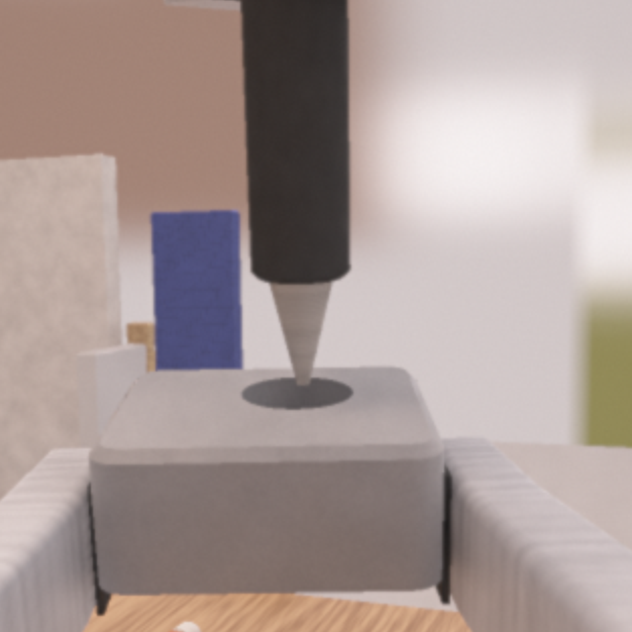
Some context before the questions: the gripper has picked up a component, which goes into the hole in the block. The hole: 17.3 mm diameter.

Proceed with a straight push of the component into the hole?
Yes. It's lined up and straight, so guide it straight in.
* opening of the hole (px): [297, 392]
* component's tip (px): [303, 383]
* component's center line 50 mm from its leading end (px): [295, 35]
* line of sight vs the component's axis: 73 degrees
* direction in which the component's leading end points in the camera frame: [0.03, 0.96, 0.27]
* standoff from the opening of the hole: 2 mm
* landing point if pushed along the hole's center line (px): [303, 395]
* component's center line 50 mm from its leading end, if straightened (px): [296, 35]
